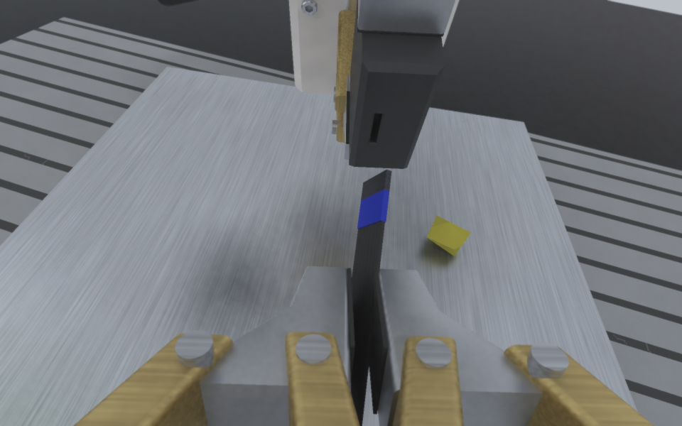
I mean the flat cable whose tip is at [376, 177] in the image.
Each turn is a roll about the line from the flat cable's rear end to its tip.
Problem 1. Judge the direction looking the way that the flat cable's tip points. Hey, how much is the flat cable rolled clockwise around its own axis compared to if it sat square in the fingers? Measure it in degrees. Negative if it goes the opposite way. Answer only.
22.1
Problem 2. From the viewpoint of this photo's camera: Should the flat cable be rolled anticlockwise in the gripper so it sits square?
yes
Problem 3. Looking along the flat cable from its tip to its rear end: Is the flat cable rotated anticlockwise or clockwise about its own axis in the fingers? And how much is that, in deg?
anticlockwise, 22.1°
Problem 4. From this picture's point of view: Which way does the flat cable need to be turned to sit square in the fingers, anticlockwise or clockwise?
anticlockwise
